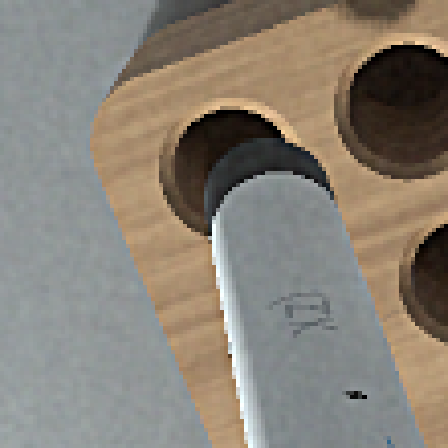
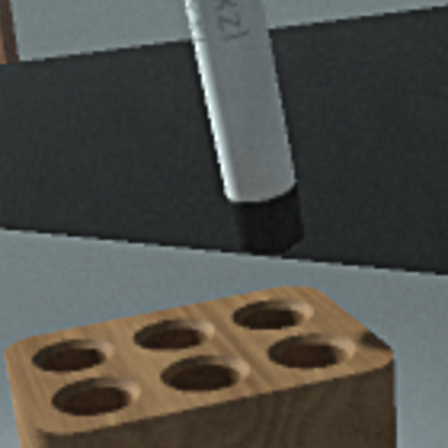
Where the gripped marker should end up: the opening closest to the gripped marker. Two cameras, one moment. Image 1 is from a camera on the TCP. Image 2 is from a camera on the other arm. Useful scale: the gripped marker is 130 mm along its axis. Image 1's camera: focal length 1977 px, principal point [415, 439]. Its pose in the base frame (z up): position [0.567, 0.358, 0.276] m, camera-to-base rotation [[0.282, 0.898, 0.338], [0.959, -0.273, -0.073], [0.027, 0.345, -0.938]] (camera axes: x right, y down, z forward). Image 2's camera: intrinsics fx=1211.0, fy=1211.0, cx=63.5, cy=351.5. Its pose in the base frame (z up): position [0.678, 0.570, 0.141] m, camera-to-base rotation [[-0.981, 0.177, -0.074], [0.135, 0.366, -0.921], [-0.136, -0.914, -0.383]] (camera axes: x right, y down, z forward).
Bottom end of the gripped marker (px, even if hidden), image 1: [266, 196]
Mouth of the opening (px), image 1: [232, 170]
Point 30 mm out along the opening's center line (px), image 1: [215, 232]
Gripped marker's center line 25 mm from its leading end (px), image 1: [289, 278]
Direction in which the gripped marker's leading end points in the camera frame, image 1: [-0.16, -0.44, 0.88]
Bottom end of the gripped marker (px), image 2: [271, 242]
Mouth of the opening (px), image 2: [272, 314]
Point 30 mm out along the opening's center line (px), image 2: [262, 182]
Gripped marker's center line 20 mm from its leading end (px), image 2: [254, 154]
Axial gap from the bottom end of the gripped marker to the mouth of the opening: 18.2 mm
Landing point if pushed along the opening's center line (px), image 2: [277, 322]
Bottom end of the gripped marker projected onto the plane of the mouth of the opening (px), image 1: [273, 161]

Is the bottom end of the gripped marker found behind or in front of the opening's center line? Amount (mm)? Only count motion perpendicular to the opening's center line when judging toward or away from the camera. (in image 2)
5.0 mm in front

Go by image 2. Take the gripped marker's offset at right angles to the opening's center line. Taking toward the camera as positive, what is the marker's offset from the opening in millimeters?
5.0 mm

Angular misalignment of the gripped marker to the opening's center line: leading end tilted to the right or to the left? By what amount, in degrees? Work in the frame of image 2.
6 deg right

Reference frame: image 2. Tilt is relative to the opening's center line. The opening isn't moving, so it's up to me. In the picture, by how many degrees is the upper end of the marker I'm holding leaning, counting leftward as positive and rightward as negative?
6°

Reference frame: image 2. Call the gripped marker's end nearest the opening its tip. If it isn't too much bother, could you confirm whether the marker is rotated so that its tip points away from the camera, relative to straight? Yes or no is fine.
Yes

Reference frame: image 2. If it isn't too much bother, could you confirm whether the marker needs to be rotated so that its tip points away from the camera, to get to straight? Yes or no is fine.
No

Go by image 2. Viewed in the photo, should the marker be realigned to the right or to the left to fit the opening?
Left
